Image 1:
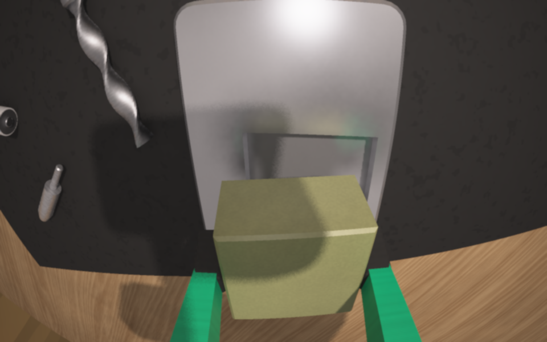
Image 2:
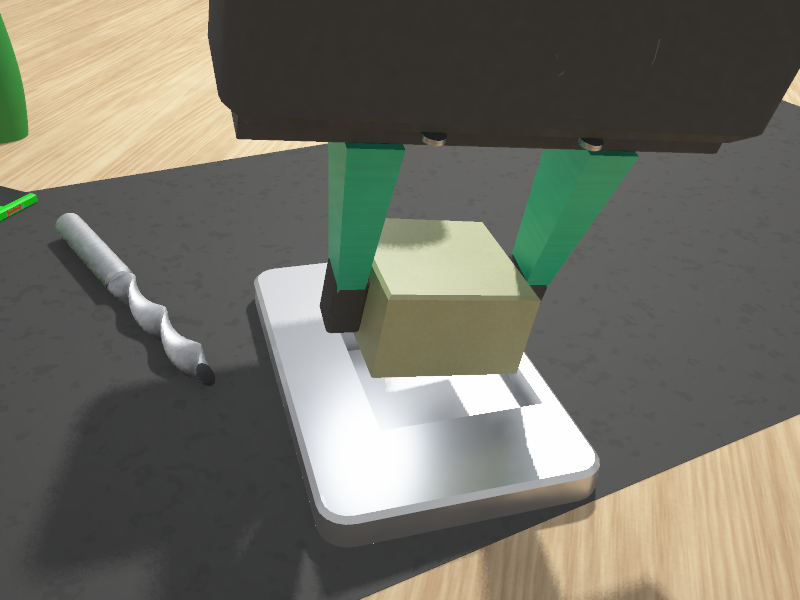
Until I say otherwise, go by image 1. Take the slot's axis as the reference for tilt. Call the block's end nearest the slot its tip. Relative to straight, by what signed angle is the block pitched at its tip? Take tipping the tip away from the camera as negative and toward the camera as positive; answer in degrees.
+2°
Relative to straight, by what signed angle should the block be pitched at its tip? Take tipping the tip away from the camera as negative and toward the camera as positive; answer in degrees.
-2°
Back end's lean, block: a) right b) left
a
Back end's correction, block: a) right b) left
b
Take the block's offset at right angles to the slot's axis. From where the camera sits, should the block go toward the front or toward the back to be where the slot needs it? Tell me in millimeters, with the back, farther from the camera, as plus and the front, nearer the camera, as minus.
-3.5 mm
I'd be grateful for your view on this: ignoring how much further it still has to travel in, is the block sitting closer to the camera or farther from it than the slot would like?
farther
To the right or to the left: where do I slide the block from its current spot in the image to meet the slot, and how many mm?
To the right, 5.8 mm
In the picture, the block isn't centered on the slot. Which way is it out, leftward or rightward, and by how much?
Leftward, 5.8 mm
